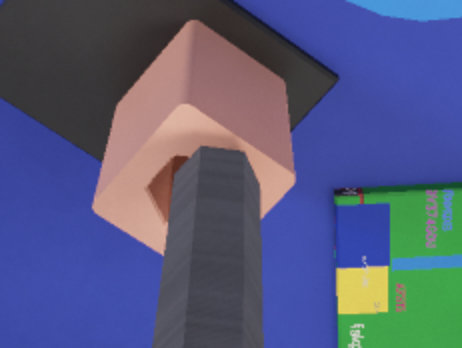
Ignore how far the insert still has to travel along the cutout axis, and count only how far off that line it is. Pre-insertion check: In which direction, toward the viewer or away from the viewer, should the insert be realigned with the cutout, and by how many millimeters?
Away from the viewer, 6.8 mm
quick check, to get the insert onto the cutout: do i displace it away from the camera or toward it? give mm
away from the camera, 6.8 mm
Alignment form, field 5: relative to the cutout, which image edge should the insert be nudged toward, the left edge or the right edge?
Left edge
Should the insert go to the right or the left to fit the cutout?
It should go to the left.
